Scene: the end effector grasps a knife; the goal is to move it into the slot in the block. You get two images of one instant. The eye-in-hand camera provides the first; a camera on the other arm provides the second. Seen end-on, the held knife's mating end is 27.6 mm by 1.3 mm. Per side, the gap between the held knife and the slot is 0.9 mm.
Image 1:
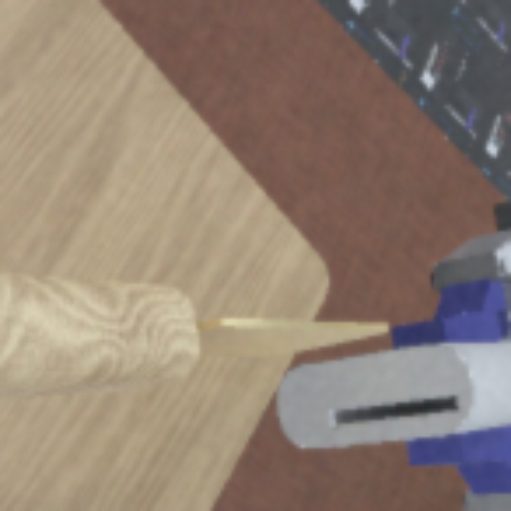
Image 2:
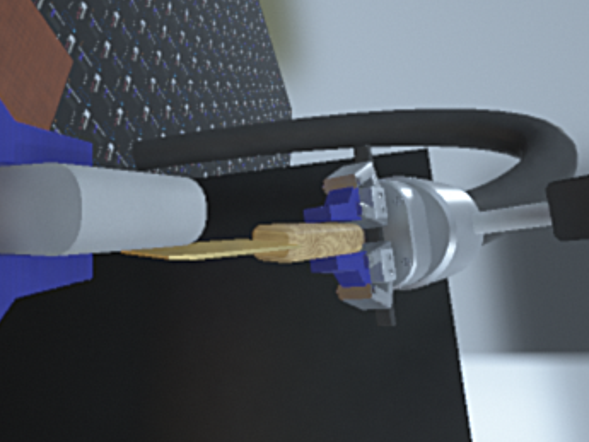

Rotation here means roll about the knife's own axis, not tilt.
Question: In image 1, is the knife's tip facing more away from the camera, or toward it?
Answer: Away

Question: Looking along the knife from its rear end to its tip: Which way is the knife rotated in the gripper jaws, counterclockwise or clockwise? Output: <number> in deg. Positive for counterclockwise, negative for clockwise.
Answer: 11

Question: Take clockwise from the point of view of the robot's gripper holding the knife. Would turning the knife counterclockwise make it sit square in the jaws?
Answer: No

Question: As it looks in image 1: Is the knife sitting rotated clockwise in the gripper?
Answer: No

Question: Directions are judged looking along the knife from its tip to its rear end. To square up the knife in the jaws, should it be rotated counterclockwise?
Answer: Yes
